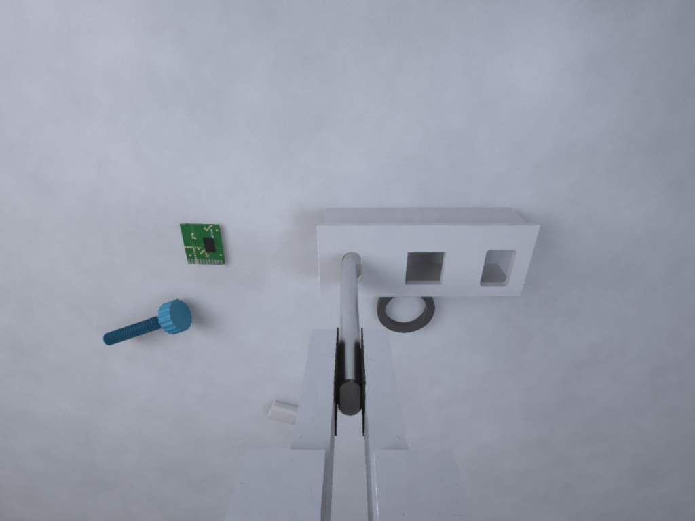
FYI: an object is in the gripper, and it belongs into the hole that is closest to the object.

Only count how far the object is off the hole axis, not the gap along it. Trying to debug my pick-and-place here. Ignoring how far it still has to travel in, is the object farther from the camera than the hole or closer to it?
Closer

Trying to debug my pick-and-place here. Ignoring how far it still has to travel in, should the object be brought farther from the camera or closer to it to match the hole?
Farther

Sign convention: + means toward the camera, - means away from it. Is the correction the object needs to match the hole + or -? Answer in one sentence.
The correction is -.

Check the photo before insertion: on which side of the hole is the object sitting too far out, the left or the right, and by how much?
The left, 2.4 mm

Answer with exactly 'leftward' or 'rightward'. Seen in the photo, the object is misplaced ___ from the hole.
leftward

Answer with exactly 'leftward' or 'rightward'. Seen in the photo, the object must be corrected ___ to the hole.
rightward
